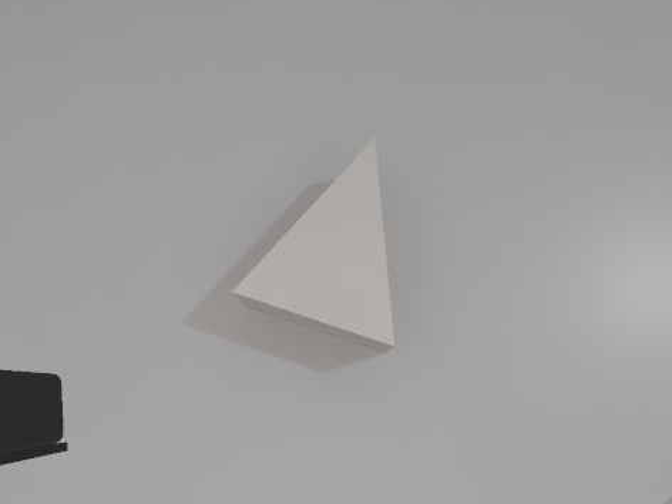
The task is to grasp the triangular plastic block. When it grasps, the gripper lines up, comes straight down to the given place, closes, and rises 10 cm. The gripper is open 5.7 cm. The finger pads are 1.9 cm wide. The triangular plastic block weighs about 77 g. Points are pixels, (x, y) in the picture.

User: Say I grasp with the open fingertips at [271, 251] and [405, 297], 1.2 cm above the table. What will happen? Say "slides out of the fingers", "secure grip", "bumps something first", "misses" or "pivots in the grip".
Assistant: secure grip
